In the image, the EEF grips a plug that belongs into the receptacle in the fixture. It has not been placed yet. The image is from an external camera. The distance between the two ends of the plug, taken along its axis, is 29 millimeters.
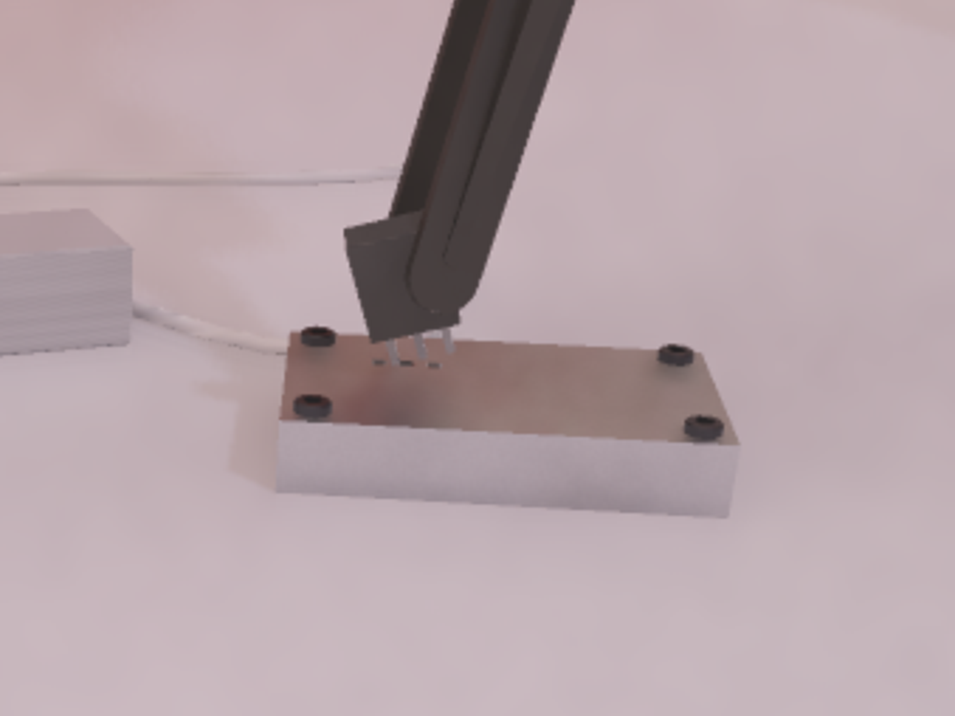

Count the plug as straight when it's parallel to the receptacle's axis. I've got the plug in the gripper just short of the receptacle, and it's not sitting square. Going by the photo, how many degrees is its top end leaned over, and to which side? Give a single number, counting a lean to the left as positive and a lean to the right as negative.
15.2°
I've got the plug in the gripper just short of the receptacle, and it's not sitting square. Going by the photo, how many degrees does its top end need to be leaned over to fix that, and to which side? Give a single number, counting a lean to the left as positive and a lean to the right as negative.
-15.2°
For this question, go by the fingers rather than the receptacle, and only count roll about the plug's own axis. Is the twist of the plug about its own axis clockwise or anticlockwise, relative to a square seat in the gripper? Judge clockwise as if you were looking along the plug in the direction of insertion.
clockwise
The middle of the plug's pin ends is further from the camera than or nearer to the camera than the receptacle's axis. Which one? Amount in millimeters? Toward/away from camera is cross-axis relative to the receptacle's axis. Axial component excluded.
nearer, 1.6 mm
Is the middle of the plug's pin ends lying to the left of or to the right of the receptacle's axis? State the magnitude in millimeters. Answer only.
right, 2.8 mm
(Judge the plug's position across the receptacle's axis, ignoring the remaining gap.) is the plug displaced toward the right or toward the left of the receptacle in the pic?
toward the right
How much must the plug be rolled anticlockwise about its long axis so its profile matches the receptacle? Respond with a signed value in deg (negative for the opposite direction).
-1.2
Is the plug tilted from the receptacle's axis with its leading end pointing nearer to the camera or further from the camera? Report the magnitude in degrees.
further, 22.1 degrees
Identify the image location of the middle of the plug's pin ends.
[423, 356]
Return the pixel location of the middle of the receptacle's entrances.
[407, 363]
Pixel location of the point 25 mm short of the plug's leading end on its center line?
[395, 247]
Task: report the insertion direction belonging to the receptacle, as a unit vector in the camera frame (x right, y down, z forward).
[-0.02, 0.88, 0.48]
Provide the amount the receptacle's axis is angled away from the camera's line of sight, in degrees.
71.3 degrees
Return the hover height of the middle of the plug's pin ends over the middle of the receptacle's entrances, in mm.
2.1 mm
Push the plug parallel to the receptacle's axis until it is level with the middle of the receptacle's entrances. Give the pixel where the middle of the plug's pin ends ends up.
[422, 367]
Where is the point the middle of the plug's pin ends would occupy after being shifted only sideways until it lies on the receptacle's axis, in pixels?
[408, 352]
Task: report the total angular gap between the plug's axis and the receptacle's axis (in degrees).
26.6 degrees
